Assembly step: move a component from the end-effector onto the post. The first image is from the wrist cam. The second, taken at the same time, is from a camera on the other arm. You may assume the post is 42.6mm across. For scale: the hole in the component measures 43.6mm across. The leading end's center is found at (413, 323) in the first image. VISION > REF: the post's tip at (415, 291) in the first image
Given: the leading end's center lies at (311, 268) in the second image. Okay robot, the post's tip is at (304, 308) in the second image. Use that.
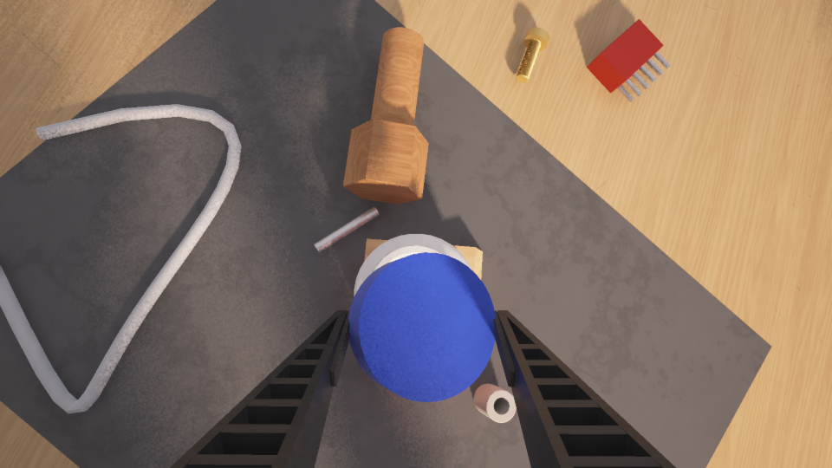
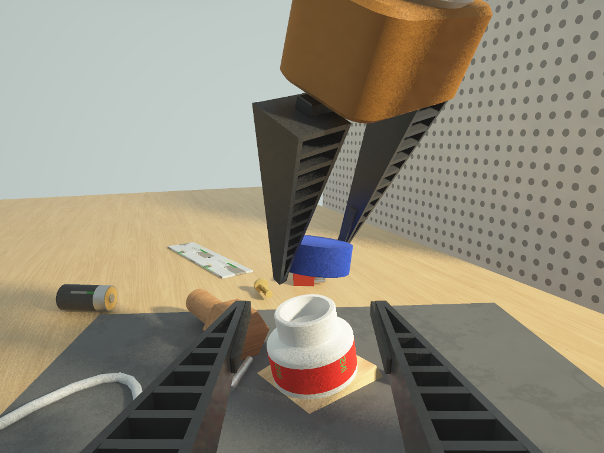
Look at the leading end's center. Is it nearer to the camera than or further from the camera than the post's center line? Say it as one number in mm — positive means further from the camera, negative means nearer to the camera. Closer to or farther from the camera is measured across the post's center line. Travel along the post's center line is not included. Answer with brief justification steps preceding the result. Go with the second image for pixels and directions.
Leading end at (311, 268), post at (304, 308)
Gap along the axis ≈ 34.0 mm
Pushed straight on, it lands at (319, 314)
Its miss has a component of 8.3 px nearer to the camera
Scale that way ≈ 0.75 px/mm
Offset = 8.3 / 0.75 = 11.1 mm
Answer: -11.1
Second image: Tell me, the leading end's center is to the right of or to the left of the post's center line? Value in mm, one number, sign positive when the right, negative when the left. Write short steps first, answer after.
Leading end at (311, 268), post at (304, 308)
Gap along the axis ≈ 34.0 mm
Pushed straight on, it lands at (319, 314)
Its miss has a component of 13.6 px to the right
Scale that way ≈ 1.48 px/mm
Offset = 13.6 / 1.48 = 9.2 mm
Answer: 9.2
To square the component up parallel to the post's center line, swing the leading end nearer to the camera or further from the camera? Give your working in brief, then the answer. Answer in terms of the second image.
If it were straight, the component would be seen about 66° from end-on
It's seen about 78° from end-on
Its rear end leans 78 - 66 = 12° further from the camera, so its leading end points nearer to the camera
Answer: further
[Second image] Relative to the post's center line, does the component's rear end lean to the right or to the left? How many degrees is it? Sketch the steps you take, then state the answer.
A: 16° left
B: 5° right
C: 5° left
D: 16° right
Leading end at (311, 268)
10 mm back along its center line: (313, 253)
If it were straight, that would be at (309, 254)
The difference has a component of 4.5 px to the right
At about 1.58 px/mm, that's 4.5 / 1.58 = 2.8 mm
Its rear end leans asin(2.8 / 10) = 16° that way, so its leading end points to the left
Answer: D
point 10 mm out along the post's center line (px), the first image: (414, 289)
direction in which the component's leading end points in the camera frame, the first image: [-0.33, 0.16, 0.93]
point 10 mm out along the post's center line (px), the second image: (302, 296)
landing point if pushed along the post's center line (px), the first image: (414, 324)
